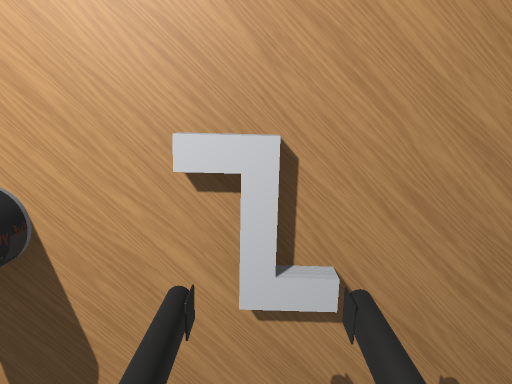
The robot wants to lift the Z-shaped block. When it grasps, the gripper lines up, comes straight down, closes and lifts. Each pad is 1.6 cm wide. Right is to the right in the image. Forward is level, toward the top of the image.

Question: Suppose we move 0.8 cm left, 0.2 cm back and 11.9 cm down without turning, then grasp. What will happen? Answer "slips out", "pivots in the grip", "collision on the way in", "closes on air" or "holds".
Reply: holds
